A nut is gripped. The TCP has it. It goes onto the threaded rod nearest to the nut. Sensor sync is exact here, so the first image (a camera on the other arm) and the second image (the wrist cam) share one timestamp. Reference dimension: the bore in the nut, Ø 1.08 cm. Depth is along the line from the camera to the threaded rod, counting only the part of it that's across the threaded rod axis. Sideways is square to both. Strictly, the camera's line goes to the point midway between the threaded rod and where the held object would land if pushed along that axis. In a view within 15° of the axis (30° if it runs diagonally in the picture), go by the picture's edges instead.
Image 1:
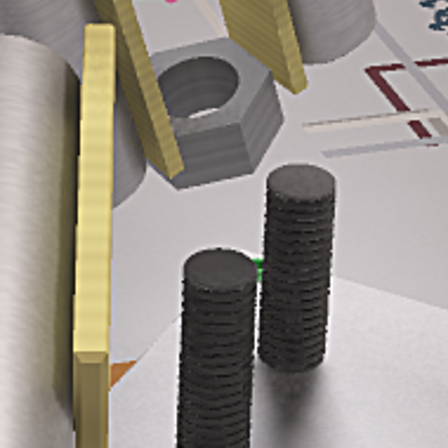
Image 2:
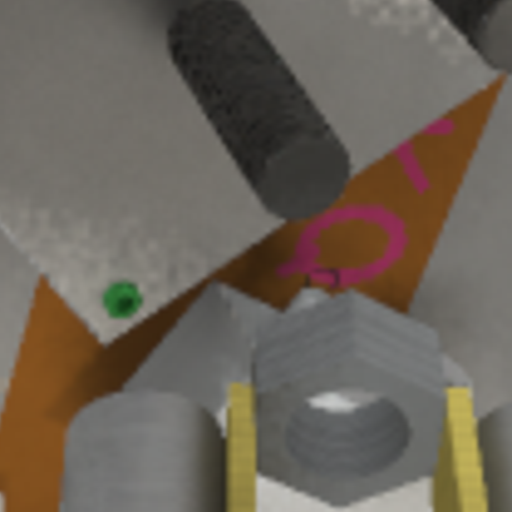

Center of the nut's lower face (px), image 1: (210, 138)
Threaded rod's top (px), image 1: (220, 267)
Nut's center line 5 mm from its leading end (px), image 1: (201, 108)
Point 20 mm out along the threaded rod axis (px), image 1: (226, 129)
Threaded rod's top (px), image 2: (306, 181)
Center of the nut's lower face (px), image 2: (342, 366)
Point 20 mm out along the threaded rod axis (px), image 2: (389, 305)
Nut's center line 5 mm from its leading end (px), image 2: (345, 406)
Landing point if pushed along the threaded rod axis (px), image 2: (255, 224)
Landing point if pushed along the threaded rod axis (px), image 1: (204, 293)

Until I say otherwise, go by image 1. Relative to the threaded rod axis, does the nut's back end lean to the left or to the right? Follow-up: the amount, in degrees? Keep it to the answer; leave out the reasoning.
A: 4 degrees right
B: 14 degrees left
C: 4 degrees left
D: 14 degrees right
B

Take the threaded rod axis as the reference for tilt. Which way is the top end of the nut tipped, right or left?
It's tipped left.

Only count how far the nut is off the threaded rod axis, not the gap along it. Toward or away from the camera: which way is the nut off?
Toward the camera

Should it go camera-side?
No.

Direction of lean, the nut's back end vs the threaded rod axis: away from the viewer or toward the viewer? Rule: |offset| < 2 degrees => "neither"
Toward

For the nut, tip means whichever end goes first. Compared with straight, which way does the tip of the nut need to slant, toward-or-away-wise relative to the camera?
Toward the camera
